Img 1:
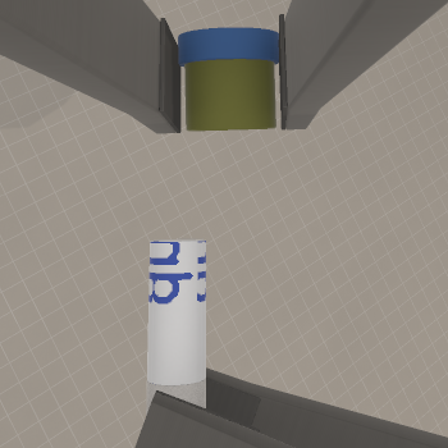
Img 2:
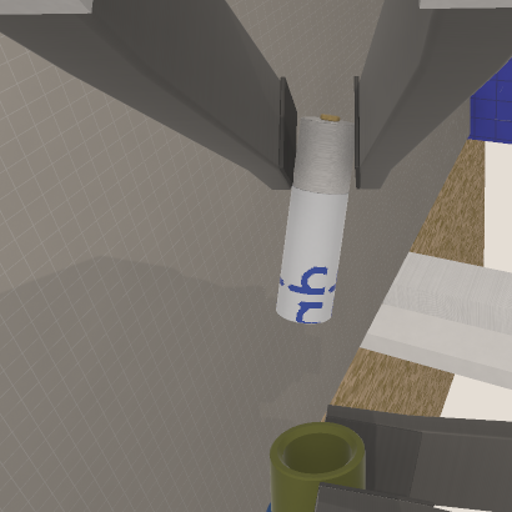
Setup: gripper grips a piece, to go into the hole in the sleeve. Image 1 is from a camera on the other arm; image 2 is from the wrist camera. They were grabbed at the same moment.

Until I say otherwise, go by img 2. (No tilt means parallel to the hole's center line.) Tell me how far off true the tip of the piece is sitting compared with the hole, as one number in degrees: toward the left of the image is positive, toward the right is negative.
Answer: 8.8°

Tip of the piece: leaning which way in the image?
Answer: Left

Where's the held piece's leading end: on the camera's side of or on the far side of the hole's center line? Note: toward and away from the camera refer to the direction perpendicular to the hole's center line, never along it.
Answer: far side

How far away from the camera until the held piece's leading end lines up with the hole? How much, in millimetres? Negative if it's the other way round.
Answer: -14.9
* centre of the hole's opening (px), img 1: x=231, y=129
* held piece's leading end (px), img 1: x=178, y=239
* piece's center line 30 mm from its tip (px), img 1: x=176, y=365
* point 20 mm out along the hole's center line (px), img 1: x=233, y=210
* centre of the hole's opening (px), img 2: x=317, y=447
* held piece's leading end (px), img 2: x=303, y=313
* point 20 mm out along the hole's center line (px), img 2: x=315, y=368
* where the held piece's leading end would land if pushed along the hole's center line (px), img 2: x=306, y=413
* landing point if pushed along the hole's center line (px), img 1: x=176, y=131

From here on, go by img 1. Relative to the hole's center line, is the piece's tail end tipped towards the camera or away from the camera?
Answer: towards

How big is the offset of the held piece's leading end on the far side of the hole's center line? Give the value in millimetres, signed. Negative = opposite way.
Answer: +5.5

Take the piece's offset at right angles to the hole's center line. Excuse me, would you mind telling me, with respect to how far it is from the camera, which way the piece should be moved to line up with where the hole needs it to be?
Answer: Nearer the camera
